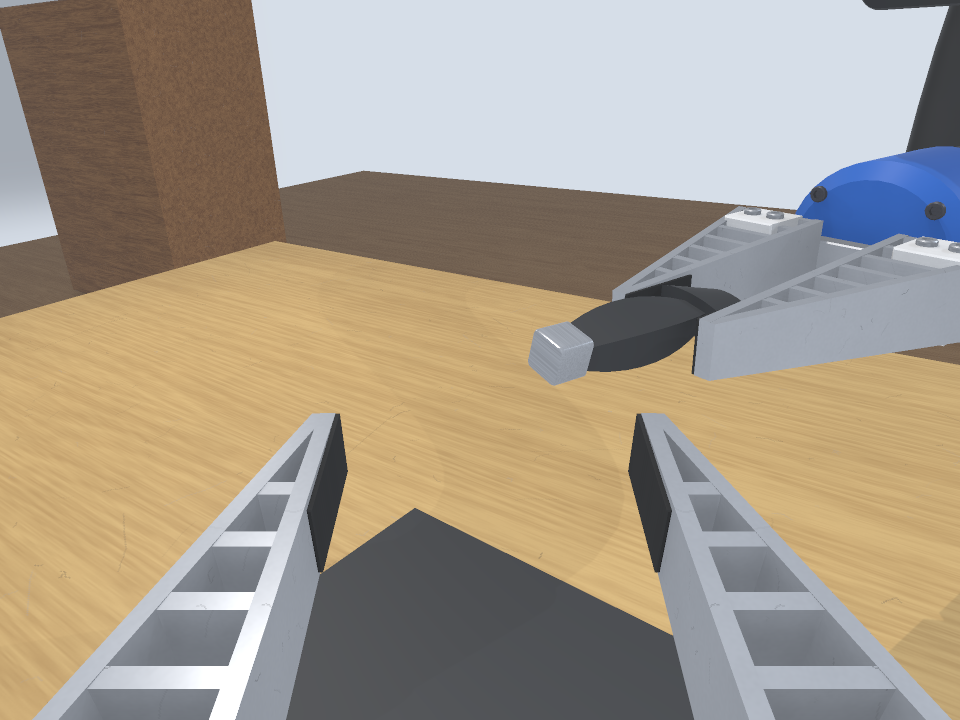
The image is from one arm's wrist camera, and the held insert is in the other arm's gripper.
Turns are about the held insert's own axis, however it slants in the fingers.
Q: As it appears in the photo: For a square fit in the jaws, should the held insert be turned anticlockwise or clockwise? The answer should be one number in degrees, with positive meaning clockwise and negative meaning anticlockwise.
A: -14

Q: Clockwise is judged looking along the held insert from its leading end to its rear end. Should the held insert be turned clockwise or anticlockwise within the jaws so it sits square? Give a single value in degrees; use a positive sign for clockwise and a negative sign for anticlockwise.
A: -14

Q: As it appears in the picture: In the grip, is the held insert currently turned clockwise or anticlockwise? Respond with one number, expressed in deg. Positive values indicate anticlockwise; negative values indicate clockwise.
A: -14
